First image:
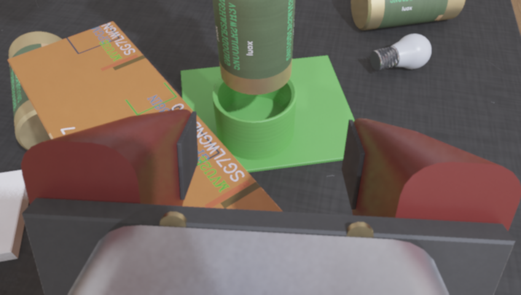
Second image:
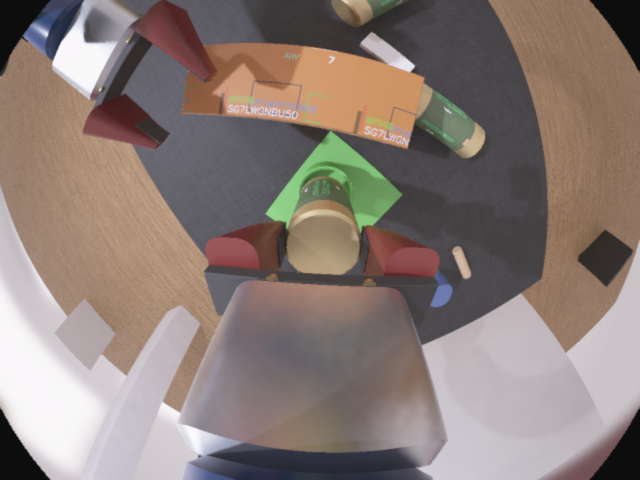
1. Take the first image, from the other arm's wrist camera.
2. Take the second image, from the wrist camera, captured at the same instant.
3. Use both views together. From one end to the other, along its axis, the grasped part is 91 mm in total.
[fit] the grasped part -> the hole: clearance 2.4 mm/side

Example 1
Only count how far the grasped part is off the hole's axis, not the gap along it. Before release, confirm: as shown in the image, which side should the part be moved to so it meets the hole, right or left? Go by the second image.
Right

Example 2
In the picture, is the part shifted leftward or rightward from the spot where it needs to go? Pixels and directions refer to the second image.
It's shifted leftward.

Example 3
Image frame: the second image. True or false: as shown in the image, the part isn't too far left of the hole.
False
